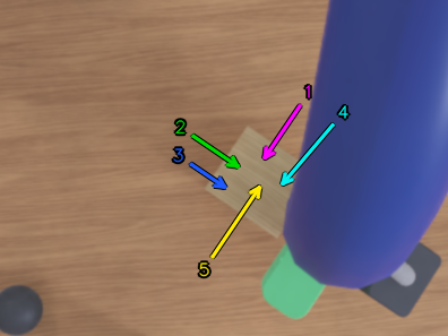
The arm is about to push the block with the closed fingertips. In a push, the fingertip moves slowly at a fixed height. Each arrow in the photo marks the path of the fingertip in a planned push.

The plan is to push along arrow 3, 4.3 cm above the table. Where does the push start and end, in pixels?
From (191, 164) to (224, 187)

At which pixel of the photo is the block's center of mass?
(262, 182)

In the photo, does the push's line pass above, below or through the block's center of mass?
Below it

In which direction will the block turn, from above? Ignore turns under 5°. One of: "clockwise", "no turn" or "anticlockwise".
anticlockwise
